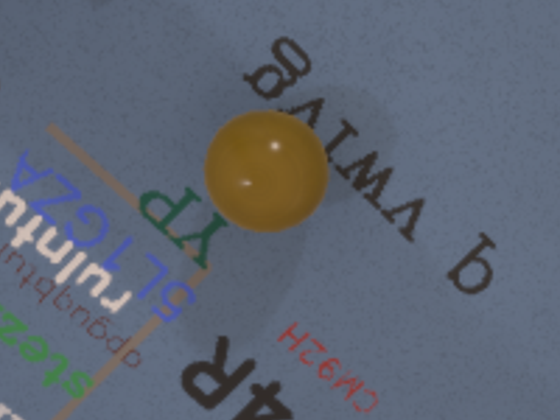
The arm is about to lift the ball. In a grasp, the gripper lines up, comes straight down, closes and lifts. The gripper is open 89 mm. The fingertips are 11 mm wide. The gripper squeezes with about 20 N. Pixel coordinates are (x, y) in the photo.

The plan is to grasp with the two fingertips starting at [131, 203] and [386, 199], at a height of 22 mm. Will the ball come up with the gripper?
Yes
